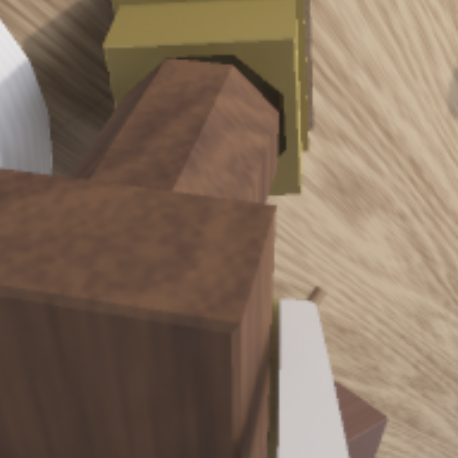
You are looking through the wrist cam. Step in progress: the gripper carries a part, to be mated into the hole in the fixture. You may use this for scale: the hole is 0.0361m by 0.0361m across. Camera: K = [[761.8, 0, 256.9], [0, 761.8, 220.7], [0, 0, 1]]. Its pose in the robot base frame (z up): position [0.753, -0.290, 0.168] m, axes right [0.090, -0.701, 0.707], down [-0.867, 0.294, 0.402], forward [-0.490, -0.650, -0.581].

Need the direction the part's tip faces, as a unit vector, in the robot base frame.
[0.18, -0.81, -0.55]
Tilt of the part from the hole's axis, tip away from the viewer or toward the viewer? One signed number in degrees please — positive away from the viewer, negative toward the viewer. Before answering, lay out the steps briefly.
If it were straight, the part would be seen about 32° from end-on
It's seen about 35° from end-on
Its tail end leans 35 - 32 = 3° away from the viewer, so its tip points toward the viewer
Final answer: -3
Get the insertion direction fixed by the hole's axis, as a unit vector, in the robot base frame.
[0.16, -0.72, -0.68]
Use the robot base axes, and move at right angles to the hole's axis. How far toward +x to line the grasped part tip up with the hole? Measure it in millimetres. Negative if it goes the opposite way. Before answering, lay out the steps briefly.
Move to the right ≈ 1.1 mm, along [-0.10, -0.70, 0.71]
Move away from the viewer ≈ 0.8 mm, along [-0.98, -0.05, -0.18]
x: 1.1 × -0.1 + 0.8 × -0.98 = -0.9 mm
Final answer: -0.9
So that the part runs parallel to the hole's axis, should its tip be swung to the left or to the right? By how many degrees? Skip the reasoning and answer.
9 degrees left
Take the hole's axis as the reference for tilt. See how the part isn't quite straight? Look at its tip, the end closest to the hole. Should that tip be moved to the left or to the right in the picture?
Left
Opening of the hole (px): [208, 125]
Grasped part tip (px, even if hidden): [203, 128]
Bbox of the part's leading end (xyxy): [133, 61, 274, 188]
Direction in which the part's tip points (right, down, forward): [0.20, -0.62, 0.76]
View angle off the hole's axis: 32 degrees
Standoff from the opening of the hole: 2.9 mm
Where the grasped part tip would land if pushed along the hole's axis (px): [204, 122]
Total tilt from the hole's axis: 9 degrees
